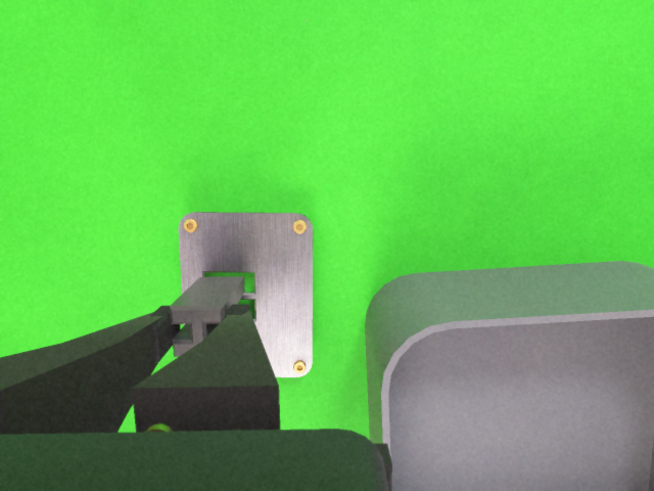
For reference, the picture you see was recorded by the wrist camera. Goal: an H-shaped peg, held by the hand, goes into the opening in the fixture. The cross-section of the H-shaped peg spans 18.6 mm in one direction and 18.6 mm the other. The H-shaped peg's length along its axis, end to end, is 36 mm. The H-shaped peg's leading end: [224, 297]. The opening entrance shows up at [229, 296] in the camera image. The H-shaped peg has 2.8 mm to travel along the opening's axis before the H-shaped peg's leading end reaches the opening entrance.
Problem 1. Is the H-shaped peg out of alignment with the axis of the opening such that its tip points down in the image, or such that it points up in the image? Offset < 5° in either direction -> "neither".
neither
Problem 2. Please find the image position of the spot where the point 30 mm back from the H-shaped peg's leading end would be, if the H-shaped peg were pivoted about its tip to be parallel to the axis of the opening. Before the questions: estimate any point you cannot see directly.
[204, 325]
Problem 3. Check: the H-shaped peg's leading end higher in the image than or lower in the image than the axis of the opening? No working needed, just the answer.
higher
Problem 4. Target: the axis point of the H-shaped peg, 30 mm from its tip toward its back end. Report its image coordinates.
[203, 325]
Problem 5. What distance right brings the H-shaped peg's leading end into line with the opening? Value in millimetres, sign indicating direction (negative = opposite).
2
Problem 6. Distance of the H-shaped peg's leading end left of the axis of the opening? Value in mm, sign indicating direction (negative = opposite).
2
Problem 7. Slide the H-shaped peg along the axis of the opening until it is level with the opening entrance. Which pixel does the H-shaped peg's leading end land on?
[225, 294]
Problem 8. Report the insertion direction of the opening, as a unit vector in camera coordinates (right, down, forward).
[-0.01, -0.19, 0.98]
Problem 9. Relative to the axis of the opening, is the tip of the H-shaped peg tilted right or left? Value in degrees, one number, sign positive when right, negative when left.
1
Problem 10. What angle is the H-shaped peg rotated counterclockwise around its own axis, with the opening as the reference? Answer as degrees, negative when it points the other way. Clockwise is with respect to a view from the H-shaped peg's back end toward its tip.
1
